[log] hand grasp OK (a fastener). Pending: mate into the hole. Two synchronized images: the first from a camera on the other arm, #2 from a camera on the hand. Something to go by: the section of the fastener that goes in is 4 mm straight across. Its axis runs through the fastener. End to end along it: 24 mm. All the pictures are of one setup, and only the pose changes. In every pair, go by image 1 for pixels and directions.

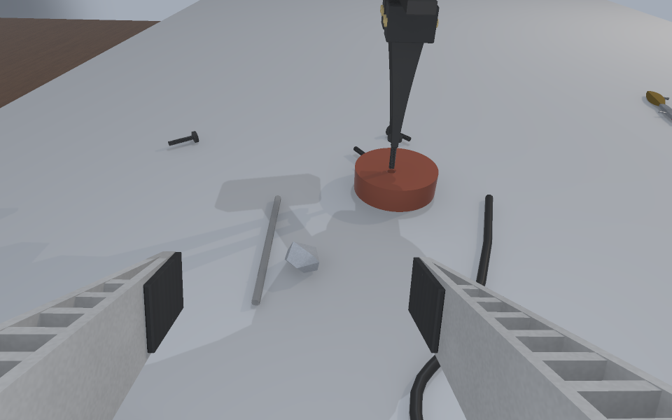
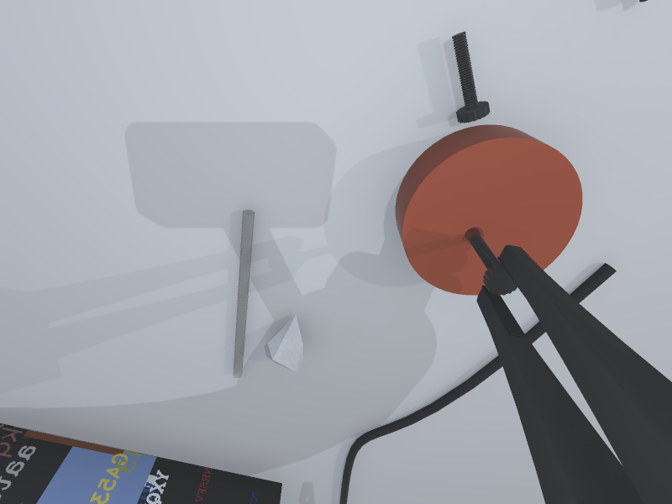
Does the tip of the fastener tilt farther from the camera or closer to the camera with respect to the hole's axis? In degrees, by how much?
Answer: 0°
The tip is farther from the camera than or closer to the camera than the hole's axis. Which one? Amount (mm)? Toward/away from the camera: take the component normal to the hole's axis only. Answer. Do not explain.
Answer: 0 mm
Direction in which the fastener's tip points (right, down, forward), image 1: [-0.01, 0.80, 0.60]

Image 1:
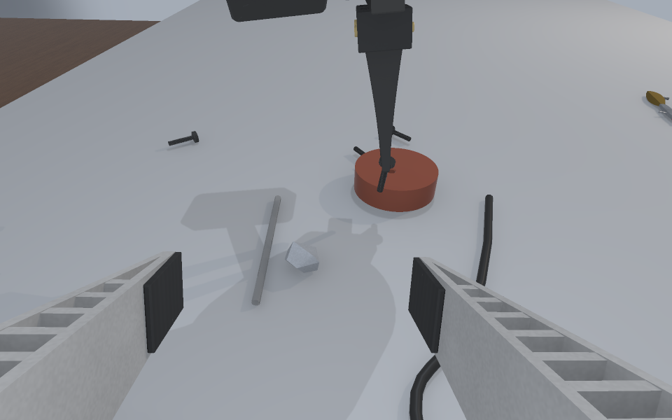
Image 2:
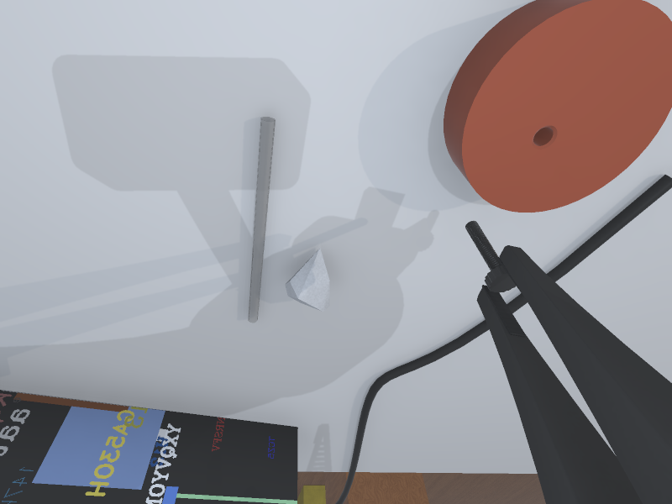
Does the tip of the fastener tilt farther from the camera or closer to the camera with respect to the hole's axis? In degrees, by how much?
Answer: 6° farther
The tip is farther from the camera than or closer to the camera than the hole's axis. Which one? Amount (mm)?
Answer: 31 mm closer
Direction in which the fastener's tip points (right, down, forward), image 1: [-0.12, 0.71, 0.69]

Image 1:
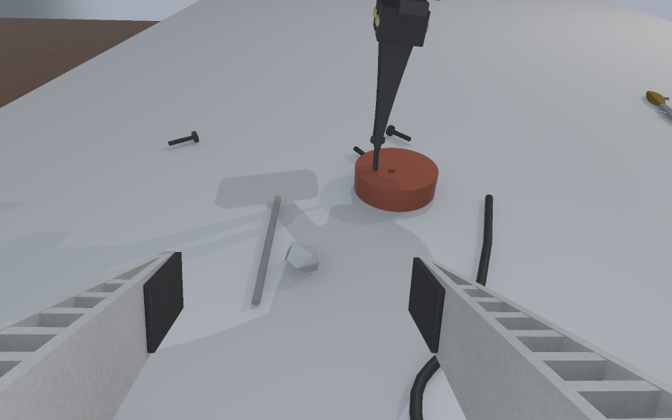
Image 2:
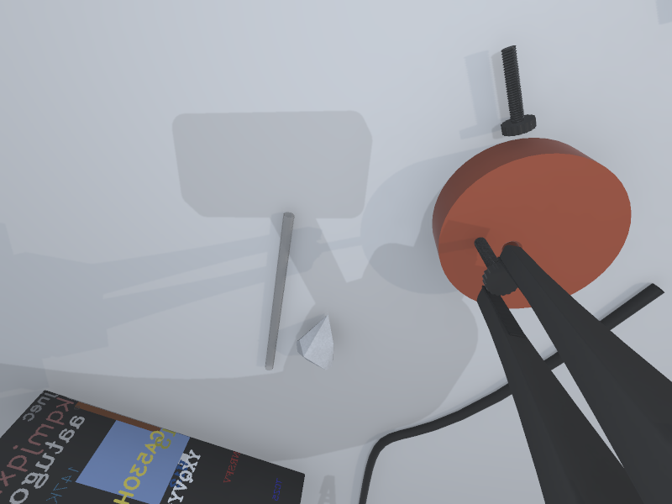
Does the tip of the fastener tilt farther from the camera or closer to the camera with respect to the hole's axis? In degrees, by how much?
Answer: 4° closer
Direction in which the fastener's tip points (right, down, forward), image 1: [-0.02, 0.83, 0.55]

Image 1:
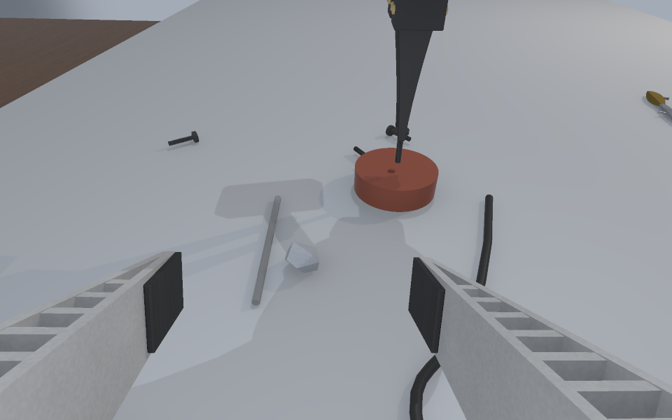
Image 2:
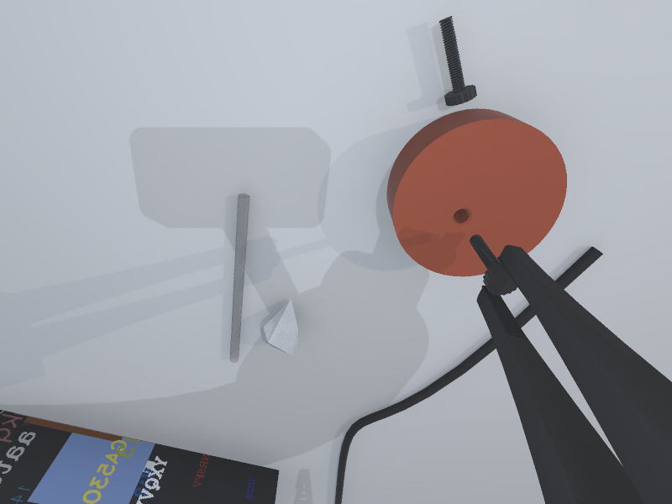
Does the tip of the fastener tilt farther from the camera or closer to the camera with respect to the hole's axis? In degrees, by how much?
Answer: 0°
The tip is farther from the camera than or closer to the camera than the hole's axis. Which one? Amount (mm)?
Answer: 3 mm closer
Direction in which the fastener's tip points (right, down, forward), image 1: [-0.01, 0.80, 0.60]

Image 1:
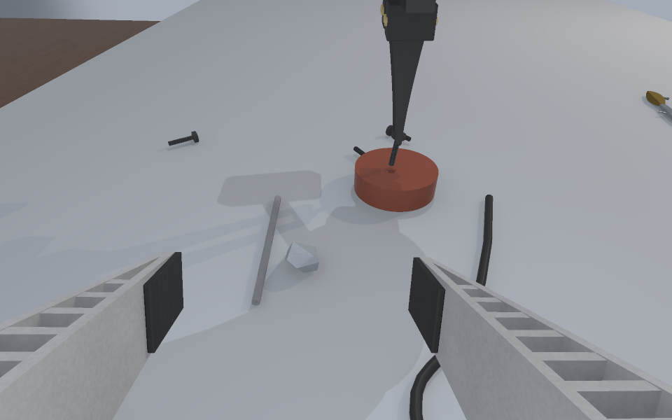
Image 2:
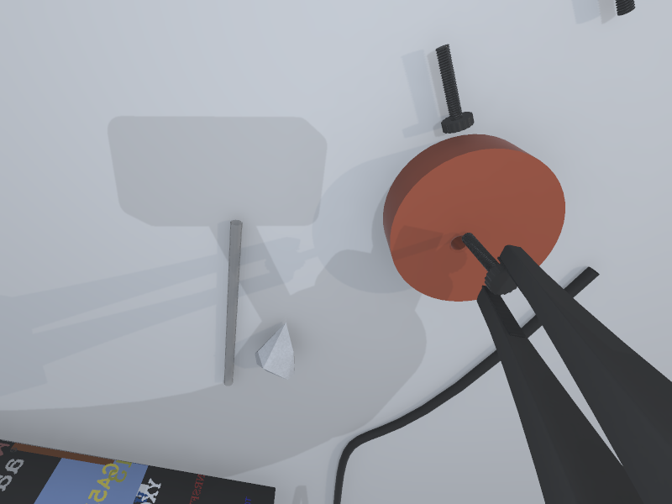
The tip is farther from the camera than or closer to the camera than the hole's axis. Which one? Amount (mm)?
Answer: 4 mm farther
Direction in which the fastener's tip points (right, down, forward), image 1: [-0.14, 0.78, 0.61]
